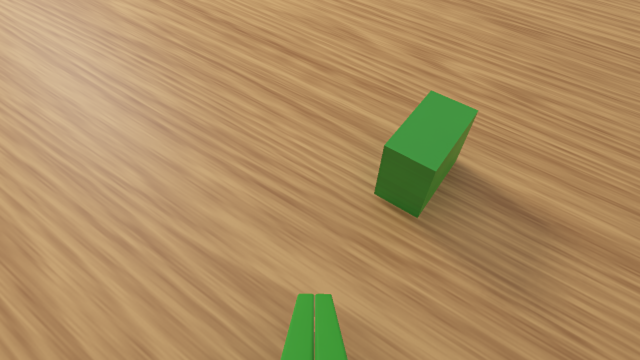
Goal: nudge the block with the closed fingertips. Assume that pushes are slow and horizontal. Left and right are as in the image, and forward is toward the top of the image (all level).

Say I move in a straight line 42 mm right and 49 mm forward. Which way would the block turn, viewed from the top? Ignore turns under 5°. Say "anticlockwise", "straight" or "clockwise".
anticlockwise
